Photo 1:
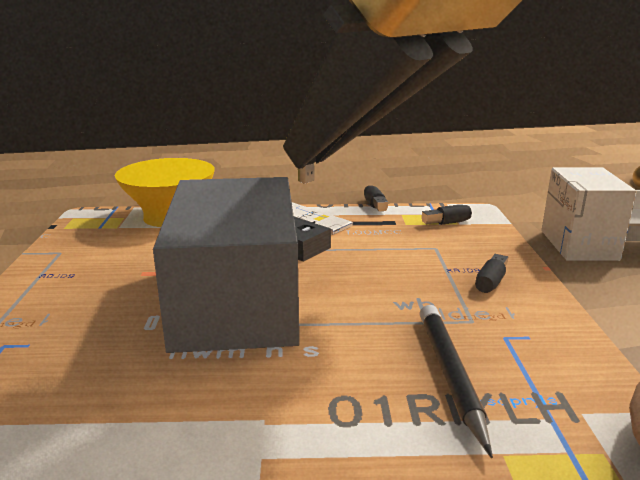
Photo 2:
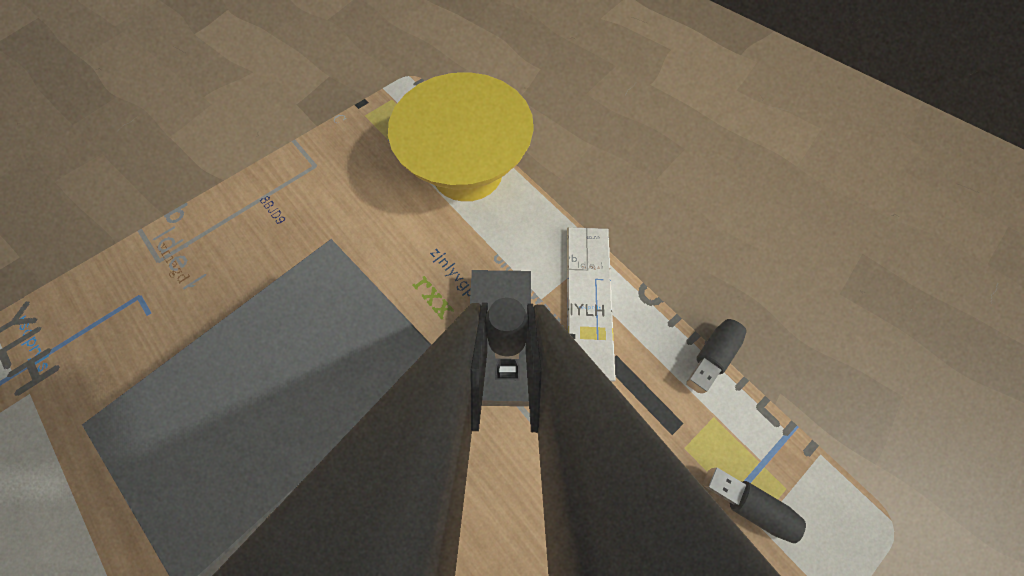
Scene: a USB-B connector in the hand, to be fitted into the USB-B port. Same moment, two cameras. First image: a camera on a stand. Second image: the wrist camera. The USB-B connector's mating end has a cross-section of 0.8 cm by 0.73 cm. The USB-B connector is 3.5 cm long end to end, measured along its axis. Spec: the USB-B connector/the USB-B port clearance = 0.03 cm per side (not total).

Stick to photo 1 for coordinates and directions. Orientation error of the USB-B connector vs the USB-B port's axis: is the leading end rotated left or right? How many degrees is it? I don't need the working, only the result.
0 degrees

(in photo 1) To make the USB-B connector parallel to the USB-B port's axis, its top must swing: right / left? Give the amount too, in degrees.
0 degrees

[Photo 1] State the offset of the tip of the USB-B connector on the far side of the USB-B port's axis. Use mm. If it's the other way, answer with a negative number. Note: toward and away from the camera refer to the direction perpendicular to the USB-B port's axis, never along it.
0.1

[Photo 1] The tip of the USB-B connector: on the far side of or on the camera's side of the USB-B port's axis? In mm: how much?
Far side, 0.1 mm
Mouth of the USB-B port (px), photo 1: (305, 227)
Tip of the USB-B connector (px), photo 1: (305, 181)
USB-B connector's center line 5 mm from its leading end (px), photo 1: (305, 173)
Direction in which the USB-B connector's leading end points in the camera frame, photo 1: [0.00, 0.91, 0.41]
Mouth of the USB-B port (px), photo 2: (507, 368)
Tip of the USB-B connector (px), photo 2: (507, 348)
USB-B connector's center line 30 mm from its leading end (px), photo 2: (506, 319)
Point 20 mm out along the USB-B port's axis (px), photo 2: (507, 356)
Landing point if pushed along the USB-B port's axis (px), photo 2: (507, 368)
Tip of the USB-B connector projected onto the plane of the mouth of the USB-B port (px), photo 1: (306, 227)
